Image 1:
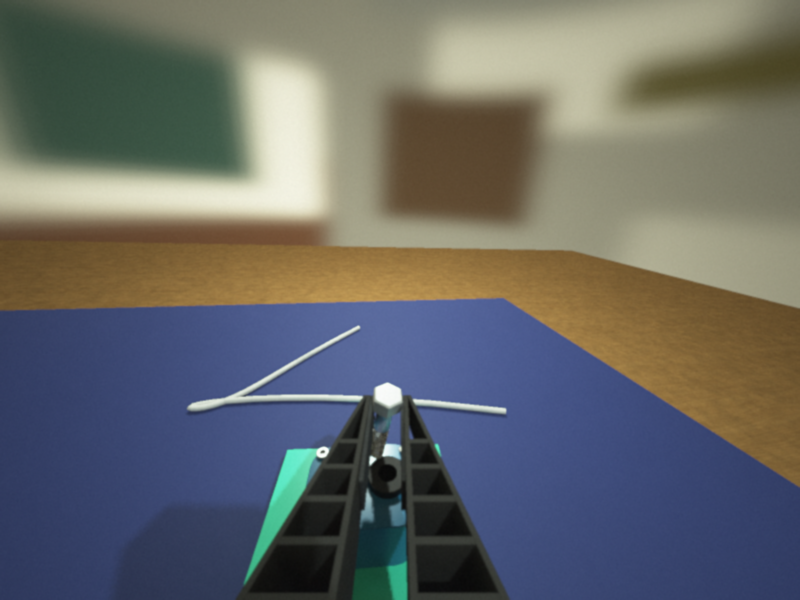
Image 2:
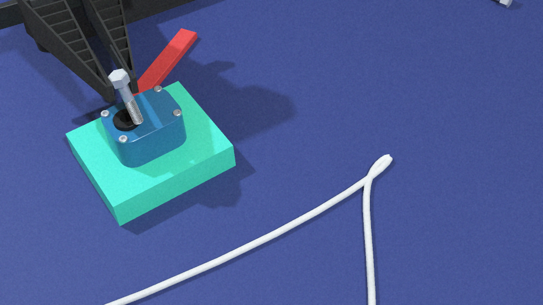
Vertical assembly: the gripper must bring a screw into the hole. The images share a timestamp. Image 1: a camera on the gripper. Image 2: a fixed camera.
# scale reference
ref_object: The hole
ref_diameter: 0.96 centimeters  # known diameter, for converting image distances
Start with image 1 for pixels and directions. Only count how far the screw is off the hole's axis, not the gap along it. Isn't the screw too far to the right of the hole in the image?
No

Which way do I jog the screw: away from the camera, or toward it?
toward

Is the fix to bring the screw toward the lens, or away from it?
Toward the lens, 10.2 mm.

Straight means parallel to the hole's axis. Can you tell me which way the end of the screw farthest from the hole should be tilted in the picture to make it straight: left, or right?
Left

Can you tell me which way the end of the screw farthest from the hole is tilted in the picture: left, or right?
Right

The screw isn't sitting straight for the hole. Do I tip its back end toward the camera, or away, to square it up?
Away

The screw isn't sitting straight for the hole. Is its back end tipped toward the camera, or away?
Toward

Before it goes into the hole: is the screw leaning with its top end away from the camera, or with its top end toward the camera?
toward
